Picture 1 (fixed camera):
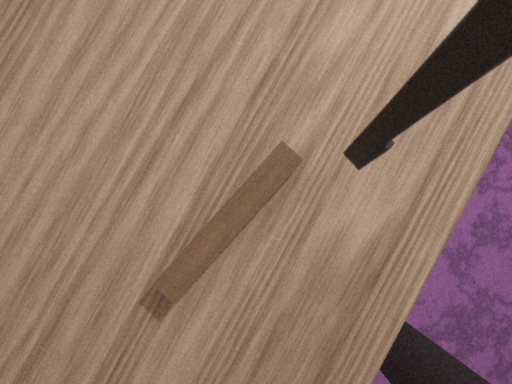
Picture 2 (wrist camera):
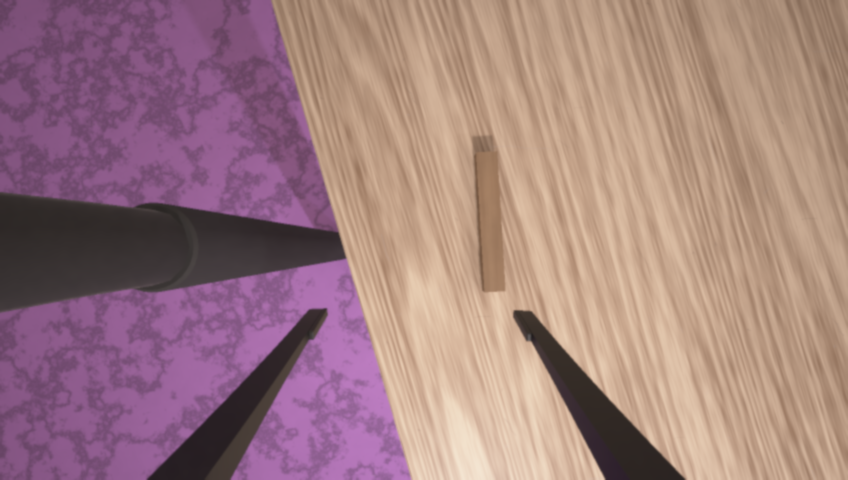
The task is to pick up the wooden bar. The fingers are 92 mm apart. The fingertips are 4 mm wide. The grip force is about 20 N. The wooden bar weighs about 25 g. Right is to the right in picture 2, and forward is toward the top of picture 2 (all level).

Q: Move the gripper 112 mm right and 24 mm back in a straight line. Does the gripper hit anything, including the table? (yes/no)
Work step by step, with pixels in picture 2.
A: Path of the gripper's tip: [420, 312] to [645, 360]
Height above the table: 192 mm to 192 mm
Nothing is in the way.
Answer: no
